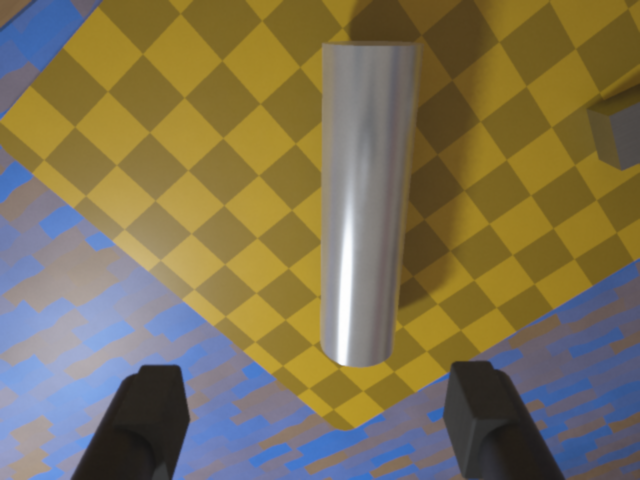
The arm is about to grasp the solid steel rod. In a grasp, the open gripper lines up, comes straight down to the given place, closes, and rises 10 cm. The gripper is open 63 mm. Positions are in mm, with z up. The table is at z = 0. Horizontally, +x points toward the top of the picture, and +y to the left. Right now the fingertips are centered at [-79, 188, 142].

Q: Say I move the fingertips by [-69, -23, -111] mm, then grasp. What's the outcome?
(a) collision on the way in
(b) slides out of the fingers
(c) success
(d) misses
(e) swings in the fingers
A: b

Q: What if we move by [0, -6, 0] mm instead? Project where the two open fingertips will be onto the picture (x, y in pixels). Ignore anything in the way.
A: [210, 393] and [469, 390]

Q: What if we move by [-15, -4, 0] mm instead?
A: [209, 436] and [454, 432]
